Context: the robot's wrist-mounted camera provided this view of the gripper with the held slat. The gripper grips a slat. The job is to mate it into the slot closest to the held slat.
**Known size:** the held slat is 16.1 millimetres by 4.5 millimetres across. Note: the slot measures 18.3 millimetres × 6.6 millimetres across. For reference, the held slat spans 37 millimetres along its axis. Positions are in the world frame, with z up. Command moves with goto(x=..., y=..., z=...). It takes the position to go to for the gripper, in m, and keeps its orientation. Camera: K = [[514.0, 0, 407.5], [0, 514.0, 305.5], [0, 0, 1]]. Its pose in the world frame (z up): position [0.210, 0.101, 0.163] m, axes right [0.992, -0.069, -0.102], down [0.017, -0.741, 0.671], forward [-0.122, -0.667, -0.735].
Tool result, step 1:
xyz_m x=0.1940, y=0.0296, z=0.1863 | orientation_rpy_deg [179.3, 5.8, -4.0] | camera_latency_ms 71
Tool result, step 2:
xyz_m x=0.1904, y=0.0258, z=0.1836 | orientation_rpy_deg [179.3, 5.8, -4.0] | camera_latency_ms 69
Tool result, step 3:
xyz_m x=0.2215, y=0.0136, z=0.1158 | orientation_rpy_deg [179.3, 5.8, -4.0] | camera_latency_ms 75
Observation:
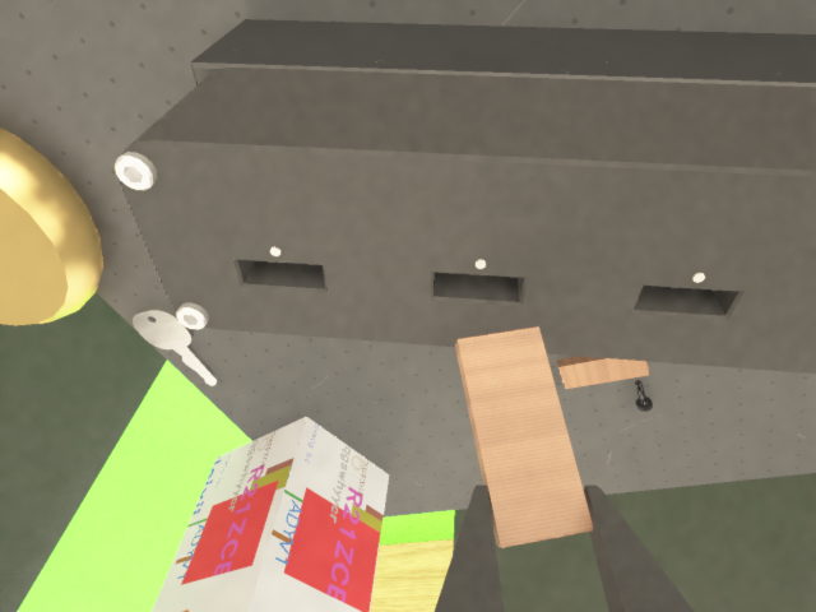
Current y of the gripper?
0.0136
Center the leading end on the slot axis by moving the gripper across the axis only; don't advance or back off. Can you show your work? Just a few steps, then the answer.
Now at x=0.2215, y=0.0136, z=0.1158
Move by x=-0.0038, y=0.0038, z=0.0000
x: 0.2215 - 0.0038 = 0.2177
y: 0.0136 + 0.0038 = 0.0174
z: 0.1158 + 0.0000 = 0.1158
So: goto(x=0.2177, y=0.0174, z=0.1158)
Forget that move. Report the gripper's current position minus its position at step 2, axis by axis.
x=0.0311, y=-0.0122, z=-0.0678
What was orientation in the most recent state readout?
[179.3, 5.8, -4.0]
